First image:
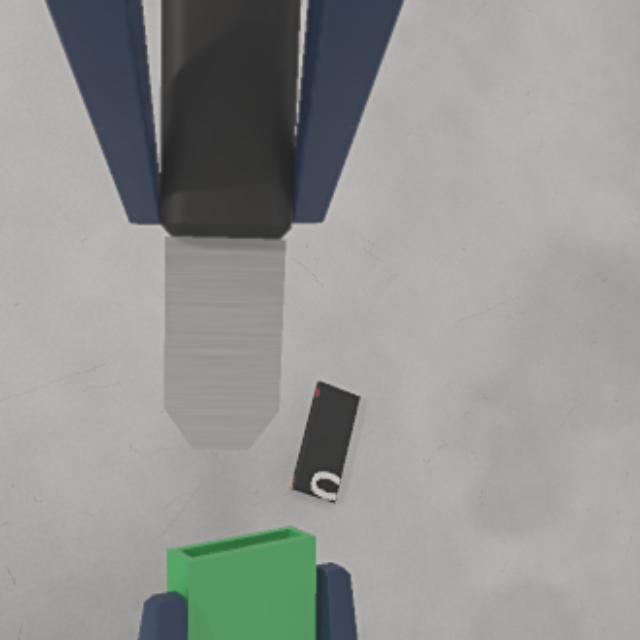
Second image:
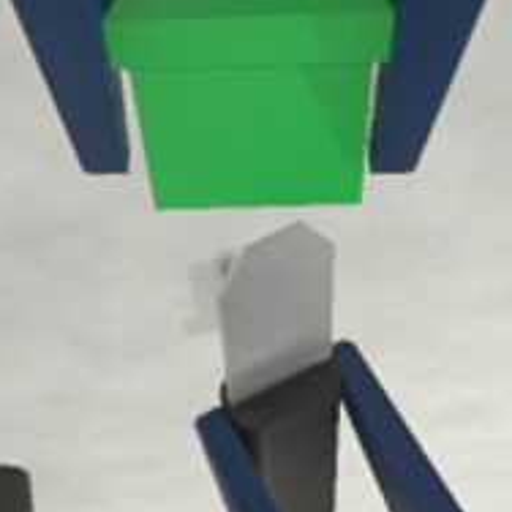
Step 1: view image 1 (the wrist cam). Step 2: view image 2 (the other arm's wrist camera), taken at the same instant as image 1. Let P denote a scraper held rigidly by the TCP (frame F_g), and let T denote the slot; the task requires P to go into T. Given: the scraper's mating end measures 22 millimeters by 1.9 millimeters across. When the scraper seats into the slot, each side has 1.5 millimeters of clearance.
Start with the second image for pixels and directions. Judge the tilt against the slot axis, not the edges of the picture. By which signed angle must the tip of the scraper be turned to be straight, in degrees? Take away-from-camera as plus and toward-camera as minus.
-4°
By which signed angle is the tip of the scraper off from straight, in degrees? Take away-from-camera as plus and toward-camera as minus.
+4°
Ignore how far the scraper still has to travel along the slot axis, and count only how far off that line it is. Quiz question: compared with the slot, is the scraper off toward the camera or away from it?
Away from it
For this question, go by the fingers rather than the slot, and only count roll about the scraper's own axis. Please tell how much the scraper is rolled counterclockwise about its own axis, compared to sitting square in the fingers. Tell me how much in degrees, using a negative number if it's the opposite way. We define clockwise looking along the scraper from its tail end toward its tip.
1
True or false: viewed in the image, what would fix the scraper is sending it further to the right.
False
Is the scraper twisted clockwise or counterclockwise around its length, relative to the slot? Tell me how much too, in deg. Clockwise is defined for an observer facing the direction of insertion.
clockwise, 30°
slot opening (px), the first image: (243, 542)
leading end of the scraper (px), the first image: (220, 448)
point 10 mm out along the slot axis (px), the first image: (243, 491)
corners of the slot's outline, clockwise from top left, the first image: (179, 550), (288, 529), (303, 535), (191, 557)
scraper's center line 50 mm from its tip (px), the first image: (227, 180)
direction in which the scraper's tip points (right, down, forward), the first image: [-0.03, 0.98, 0.19]
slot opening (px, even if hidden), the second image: (257, 183)
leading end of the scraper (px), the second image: (273, 235)
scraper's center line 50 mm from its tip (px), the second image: (281, 406)
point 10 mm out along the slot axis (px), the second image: (260, 229)
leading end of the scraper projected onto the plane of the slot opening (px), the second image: (271, 156)
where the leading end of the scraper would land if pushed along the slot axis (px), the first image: (221, 537)
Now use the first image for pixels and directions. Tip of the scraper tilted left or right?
Left
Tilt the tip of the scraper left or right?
Right
